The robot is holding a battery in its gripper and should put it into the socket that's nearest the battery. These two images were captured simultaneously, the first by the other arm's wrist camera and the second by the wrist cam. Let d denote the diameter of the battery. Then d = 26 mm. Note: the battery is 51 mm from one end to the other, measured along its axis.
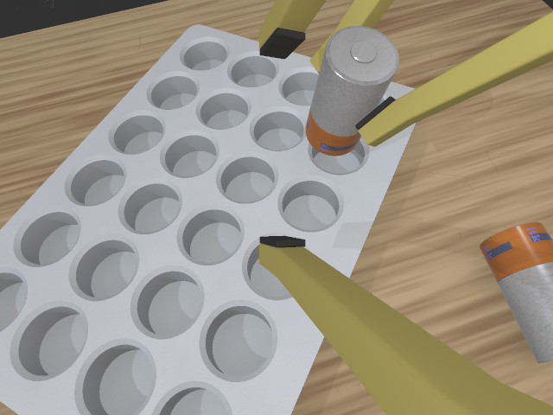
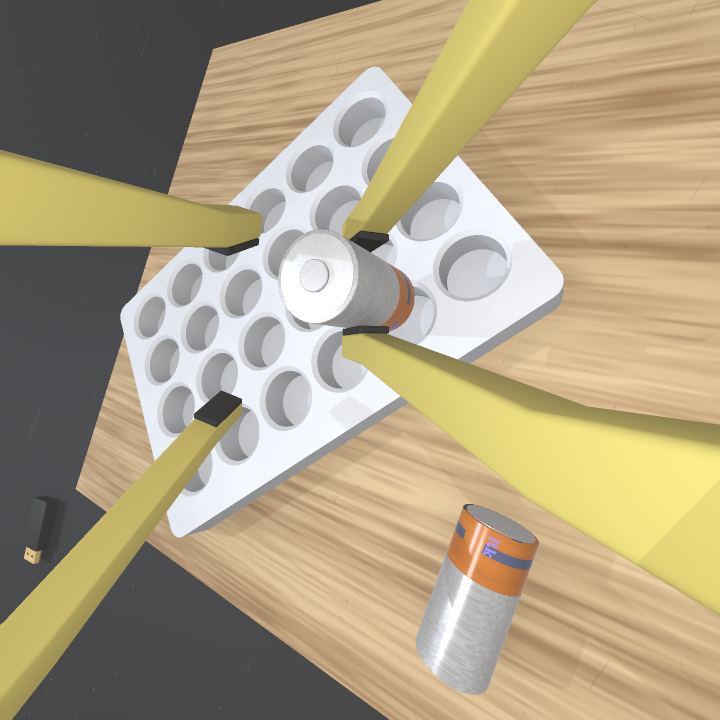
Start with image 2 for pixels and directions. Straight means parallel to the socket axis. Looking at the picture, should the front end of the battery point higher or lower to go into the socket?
lower

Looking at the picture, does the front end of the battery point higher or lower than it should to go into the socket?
higher

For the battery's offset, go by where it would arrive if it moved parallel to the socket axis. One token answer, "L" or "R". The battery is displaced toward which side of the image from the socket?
L

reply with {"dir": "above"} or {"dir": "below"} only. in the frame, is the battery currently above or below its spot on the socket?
{"dir": "above"}
